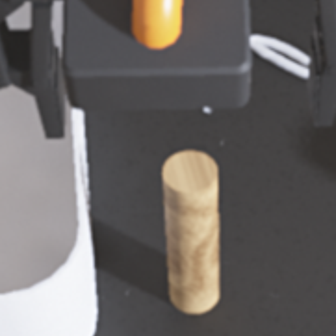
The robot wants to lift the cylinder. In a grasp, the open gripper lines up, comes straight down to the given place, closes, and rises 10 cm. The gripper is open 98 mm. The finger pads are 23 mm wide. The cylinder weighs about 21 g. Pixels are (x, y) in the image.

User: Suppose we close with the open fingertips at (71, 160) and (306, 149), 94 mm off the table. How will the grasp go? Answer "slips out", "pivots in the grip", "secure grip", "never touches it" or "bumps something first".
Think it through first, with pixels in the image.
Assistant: Way in: clear.
Between the pads: nothing. They close 6 mm short of it.
Answer: never touches it
